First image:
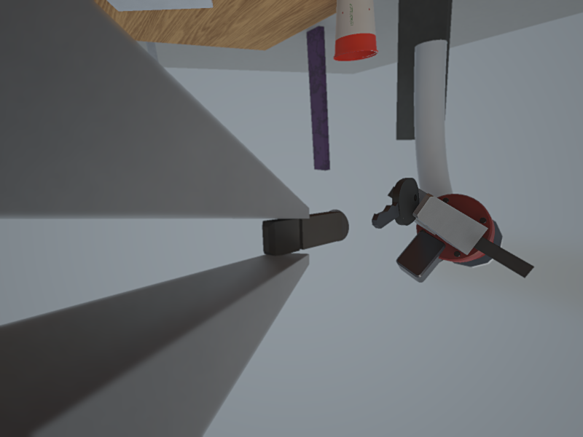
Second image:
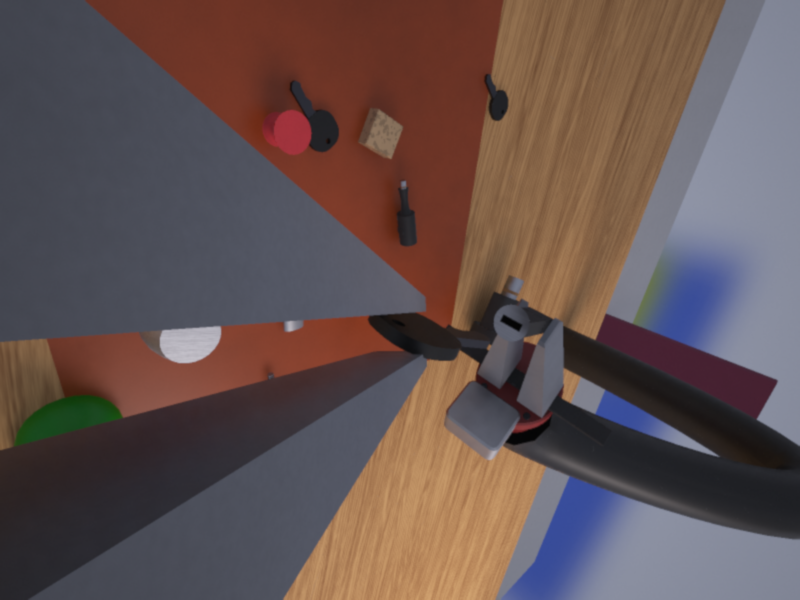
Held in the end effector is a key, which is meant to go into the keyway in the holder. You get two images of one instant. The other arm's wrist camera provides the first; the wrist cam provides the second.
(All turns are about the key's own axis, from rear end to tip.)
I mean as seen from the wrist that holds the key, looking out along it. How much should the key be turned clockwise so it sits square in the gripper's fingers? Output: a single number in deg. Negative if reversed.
-27
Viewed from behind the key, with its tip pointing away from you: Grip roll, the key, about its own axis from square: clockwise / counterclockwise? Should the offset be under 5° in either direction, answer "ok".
Clockwise
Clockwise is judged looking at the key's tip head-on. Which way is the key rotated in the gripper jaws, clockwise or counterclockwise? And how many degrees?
Counterclockwise, 27°
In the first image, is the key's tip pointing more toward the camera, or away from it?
Toward
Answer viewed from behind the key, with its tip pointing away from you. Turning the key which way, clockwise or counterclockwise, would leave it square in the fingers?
Counterclockwise
